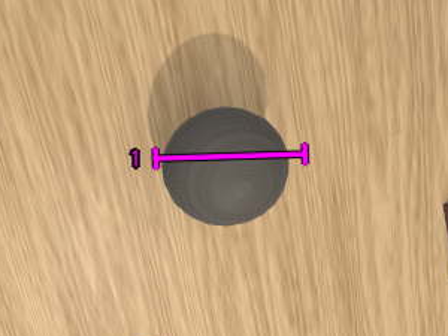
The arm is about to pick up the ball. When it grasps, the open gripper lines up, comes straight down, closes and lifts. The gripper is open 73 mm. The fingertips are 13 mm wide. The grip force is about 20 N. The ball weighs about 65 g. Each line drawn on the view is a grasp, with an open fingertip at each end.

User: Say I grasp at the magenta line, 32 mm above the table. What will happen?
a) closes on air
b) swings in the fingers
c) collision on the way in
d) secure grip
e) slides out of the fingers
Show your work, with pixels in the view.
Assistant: Open fingertips: (155, 158) and (305, 154)
Way in: clear.
The fingers overlap it by 27 mm from their tips.
Width at the pads: 56 mm
Once gripped, the pads press on it about 15° from head-on.
Weight: about 65 g
Center of mass: (223, 166), 6 mm horizontally from the middle of where it's gripped
The pads can hold that.
Answer: d
